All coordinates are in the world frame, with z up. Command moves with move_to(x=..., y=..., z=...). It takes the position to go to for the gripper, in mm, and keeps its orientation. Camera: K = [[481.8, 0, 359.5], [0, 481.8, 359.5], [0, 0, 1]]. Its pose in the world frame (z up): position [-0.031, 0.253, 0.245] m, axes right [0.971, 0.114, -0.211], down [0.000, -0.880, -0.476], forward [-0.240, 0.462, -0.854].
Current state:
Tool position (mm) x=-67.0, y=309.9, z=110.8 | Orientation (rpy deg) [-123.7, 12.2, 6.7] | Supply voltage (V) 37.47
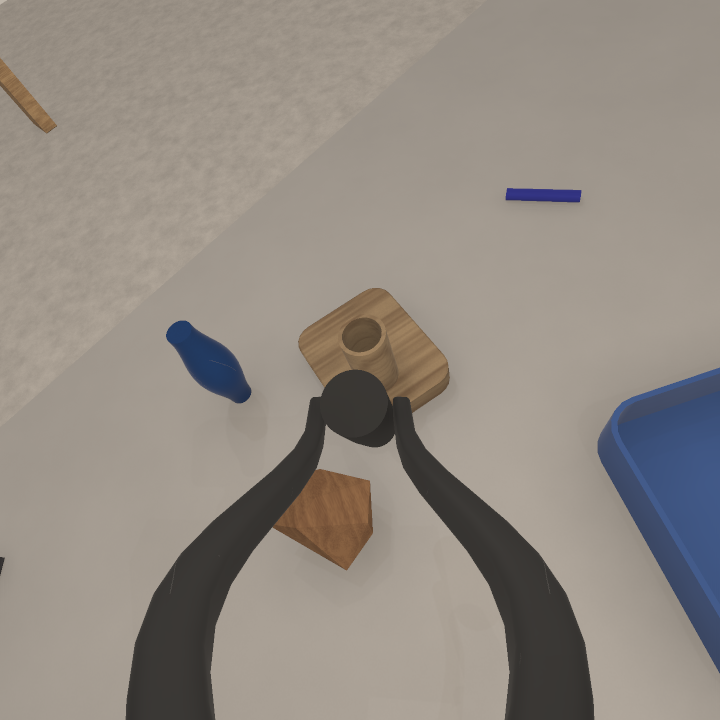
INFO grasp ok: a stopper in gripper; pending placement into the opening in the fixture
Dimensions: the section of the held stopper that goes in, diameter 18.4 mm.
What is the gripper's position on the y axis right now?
309.9

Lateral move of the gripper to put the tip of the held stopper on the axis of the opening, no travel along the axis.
move_to(x=-84.6, y=366.1, z=110.8)
